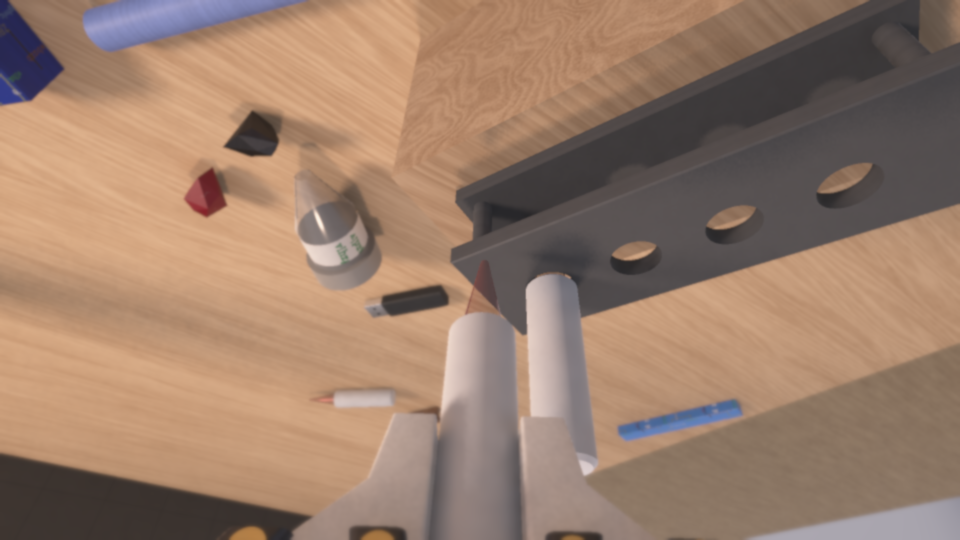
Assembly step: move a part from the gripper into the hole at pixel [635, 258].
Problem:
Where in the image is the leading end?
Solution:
(484, 262)

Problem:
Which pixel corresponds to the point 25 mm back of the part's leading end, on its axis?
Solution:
(481, 345)

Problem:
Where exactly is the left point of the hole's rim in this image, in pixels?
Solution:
(610, 261)

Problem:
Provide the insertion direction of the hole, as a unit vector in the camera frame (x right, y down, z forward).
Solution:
[0.03, -0.76, 0.64]

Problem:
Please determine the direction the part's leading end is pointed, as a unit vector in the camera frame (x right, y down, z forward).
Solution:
[0.03, -0.64, 0.77]

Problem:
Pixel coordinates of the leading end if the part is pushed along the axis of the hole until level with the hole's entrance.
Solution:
(485, 246)

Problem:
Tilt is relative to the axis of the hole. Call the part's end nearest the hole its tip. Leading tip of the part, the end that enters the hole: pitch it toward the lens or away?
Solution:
Toward the lens

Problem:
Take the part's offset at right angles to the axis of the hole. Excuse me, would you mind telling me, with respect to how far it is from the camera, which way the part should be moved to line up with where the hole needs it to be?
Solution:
Farther from the camera

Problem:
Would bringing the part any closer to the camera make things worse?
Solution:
Yes
